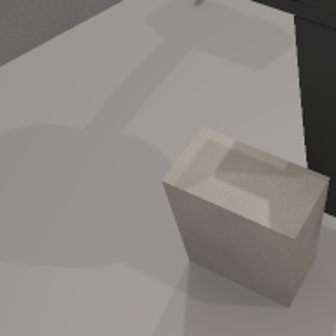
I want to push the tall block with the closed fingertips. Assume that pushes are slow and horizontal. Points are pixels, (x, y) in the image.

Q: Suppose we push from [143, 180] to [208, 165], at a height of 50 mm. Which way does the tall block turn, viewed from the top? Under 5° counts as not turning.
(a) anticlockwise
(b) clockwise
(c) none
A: b
